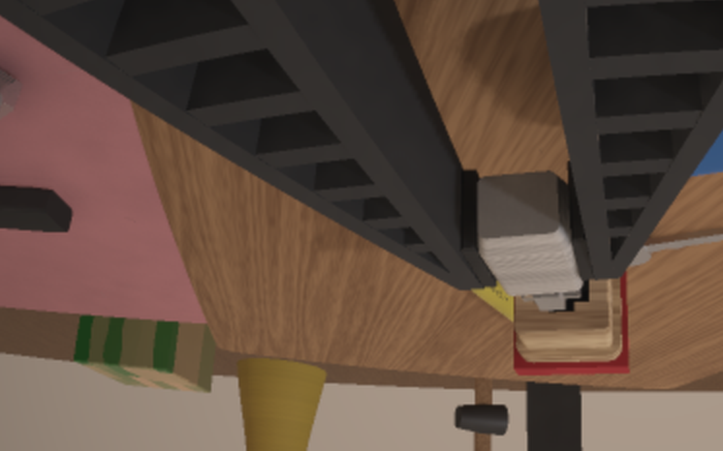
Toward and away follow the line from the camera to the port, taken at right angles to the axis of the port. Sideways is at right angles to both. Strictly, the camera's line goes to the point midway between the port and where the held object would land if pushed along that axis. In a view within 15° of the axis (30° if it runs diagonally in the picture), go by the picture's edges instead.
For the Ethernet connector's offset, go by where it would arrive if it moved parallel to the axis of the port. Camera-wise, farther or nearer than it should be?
Nearer

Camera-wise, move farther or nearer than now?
Farther

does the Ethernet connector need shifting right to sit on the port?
yes

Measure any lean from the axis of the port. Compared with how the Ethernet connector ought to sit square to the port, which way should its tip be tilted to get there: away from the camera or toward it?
Toward it
